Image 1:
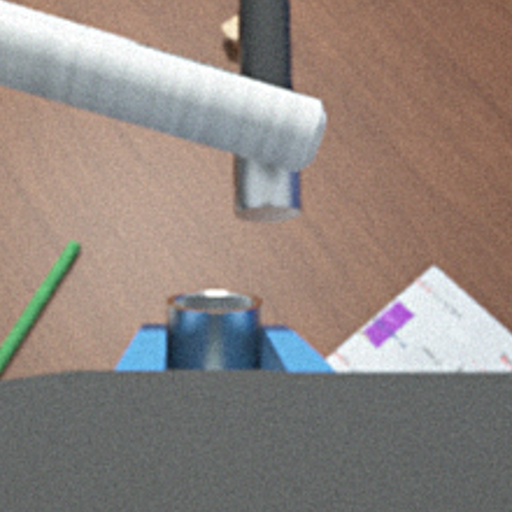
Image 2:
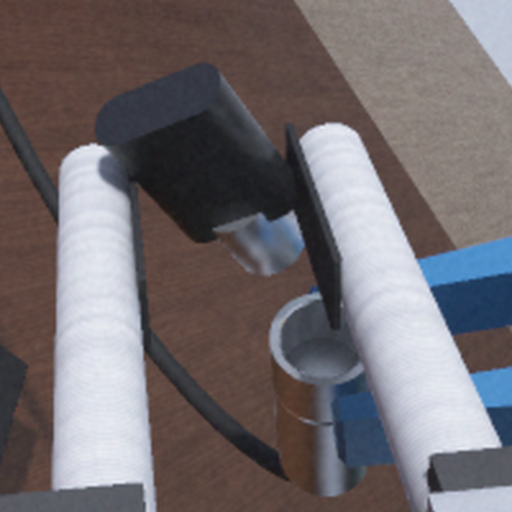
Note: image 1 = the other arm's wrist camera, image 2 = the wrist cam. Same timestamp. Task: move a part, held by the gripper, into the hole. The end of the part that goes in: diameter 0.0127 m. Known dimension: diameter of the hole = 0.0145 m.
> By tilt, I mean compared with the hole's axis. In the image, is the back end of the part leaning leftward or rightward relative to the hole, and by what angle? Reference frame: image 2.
Leftward, 22°
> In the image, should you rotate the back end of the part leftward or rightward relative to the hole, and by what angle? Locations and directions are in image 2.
Rightward, 22°
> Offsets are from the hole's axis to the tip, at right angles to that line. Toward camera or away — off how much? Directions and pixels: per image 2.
9.0 mm away from the camera.
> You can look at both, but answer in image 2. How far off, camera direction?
9.0 mm too far from the camera.
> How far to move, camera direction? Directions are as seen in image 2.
9.0 mm toward the camera.
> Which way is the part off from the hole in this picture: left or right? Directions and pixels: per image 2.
left
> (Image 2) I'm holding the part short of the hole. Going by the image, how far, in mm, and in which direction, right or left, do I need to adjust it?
7.8 mm, right
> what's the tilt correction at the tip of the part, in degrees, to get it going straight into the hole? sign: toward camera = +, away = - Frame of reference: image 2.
+4°
